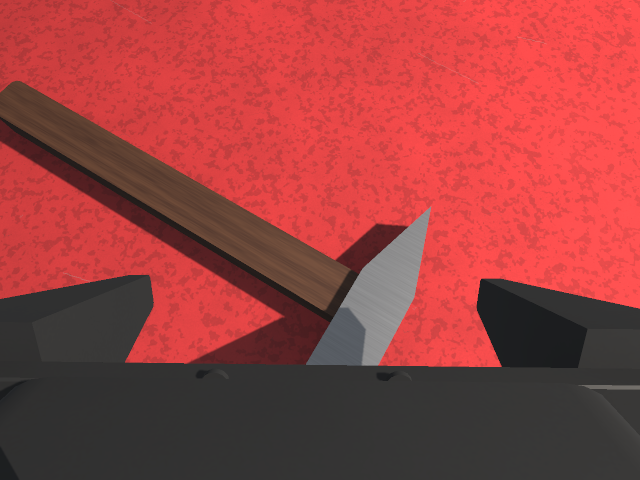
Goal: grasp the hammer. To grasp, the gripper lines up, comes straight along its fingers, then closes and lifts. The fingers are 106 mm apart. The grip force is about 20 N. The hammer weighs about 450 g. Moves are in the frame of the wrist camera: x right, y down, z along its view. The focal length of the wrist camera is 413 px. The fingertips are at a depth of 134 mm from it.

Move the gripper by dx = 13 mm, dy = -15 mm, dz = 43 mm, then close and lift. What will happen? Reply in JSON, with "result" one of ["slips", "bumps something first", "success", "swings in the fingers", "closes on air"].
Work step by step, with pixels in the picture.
Open fingertips: (222, 242) and (469, 244)
Their height above the table: 35 mm
Way in: clear.
Between the pads: nothing. They close 8 mm short of it.
Answer: {"result": "closes on air"}
